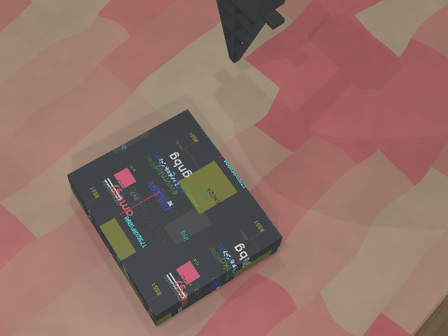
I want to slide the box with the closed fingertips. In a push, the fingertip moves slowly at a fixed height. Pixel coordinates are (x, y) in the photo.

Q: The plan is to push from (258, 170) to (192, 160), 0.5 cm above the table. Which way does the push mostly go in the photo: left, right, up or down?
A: left

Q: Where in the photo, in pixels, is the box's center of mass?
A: (172, 212)

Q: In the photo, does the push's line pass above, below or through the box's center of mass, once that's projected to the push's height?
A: Above it

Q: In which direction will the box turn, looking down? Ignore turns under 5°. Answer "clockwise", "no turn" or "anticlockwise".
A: anticlockwise
